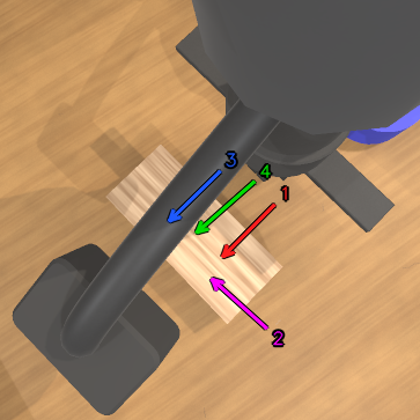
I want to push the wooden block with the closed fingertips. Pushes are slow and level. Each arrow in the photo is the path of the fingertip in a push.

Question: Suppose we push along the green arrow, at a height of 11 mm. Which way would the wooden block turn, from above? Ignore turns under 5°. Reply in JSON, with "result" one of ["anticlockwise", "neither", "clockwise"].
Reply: {"result": "neither"}
